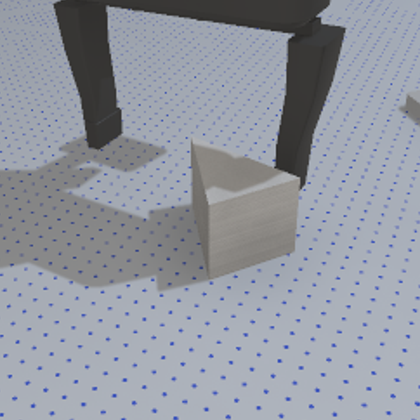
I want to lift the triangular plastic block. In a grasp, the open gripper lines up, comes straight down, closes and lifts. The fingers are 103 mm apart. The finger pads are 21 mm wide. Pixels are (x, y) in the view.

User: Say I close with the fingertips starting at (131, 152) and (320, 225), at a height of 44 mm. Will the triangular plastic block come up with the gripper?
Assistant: No
